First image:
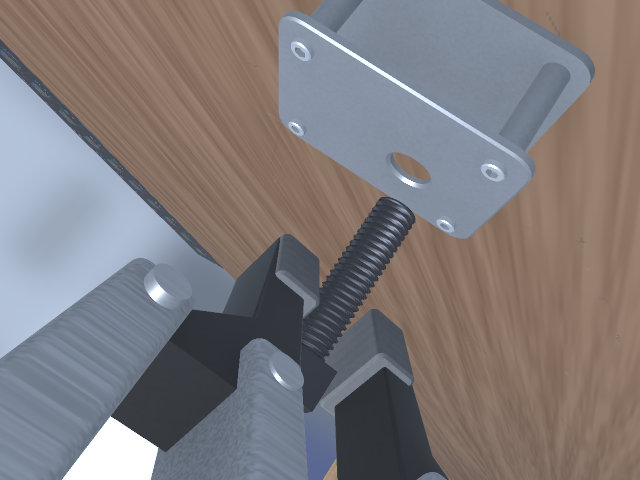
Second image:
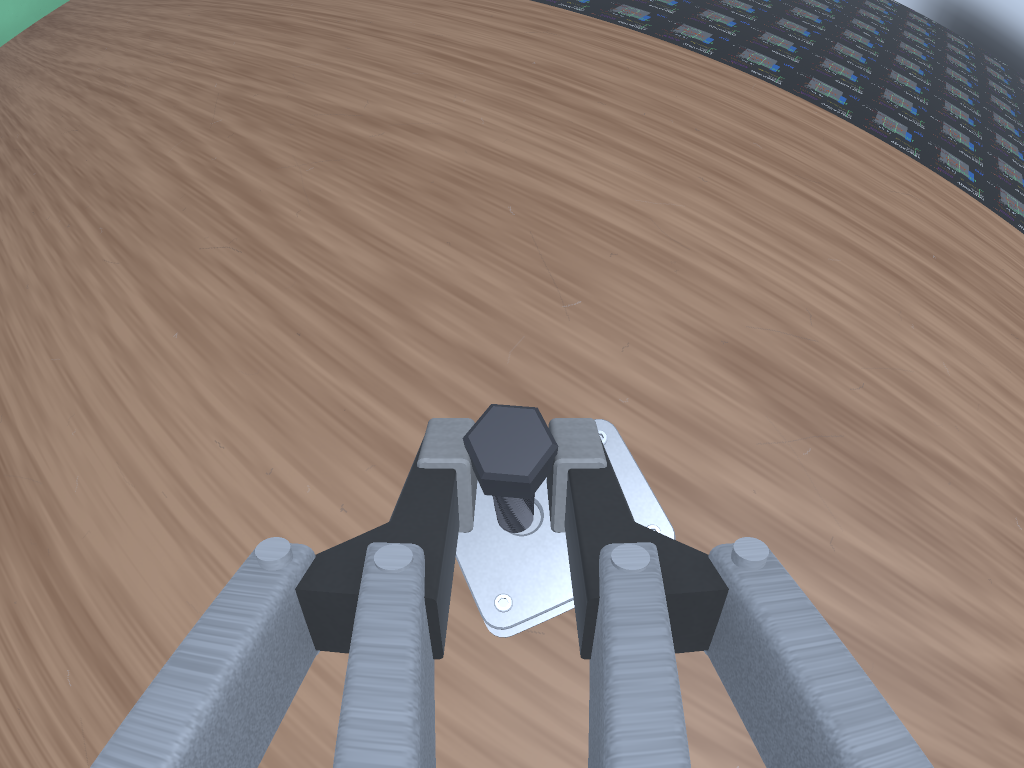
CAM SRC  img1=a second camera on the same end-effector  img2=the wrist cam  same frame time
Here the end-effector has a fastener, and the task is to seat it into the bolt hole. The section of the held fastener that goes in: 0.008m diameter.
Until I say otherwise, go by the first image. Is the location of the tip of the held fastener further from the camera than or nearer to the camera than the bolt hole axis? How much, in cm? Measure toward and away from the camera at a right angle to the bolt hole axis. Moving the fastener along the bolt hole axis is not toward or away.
0.22 cm nearer
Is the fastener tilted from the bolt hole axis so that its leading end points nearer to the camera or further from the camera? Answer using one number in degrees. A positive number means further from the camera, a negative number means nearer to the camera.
0
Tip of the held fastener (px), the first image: x=397, y=209
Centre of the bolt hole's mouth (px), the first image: x=408, y=170
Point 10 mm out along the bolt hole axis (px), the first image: x=380, y=211
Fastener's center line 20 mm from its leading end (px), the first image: x=337, y=300
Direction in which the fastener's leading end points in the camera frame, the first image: [0.55, -0.79, 0.28]
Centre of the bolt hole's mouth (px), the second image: x=521, y=514
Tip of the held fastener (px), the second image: x=515, y=515
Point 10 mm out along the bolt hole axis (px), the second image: x=522, y=500
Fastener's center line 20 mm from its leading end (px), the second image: x=512, y=483
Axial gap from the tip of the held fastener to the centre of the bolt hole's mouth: 0.87 cm
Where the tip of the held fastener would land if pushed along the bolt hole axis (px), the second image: x=515, y=527
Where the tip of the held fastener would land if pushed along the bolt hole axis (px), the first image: x=422, y=173
